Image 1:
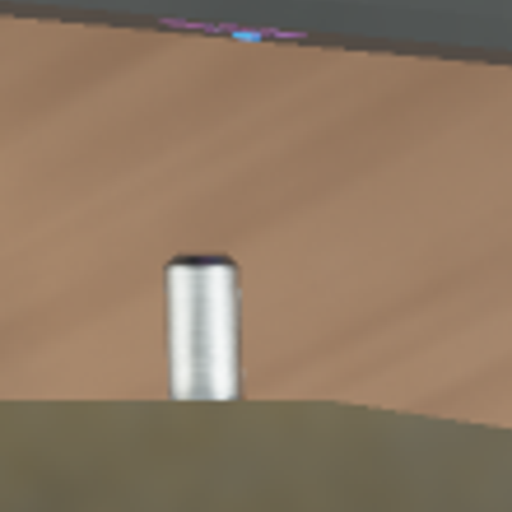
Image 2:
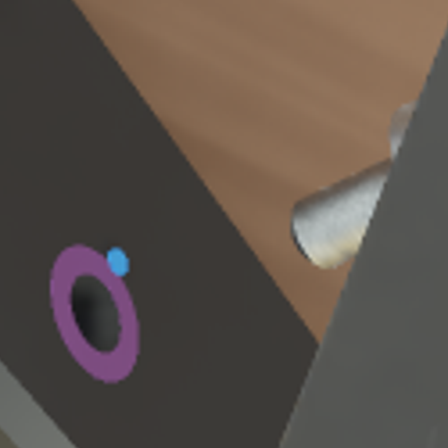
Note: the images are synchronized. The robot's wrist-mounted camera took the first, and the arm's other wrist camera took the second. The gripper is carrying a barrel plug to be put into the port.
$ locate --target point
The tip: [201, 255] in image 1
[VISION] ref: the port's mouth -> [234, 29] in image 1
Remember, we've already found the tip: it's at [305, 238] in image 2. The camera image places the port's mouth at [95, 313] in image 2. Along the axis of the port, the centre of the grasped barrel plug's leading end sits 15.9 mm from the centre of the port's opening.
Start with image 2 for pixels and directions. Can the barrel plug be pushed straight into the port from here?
No. Swing the barrel plug's back end 4° toward the bottom of the picture and 3° to the far side, pivoting on its tip. Move the barrel plug 3 mm to the near side. Then slide it straight in.
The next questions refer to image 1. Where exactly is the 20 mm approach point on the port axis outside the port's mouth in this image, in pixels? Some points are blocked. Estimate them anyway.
[216, 317]
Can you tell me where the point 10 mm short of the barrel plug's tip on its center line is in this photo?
[205, 393]
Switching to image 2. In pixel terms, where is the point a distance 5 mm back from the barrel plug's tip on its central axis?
[363, 211]
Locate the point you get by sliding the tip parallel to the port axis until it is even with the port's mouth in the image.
[118, 305]
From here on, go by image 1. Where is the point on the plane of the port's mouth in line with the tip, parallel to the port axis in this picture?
[215, 28]
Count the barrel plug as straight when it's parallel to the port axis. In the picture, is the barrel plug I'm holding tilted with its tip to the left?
Yes
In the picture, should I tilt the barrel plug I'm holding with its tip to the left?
No
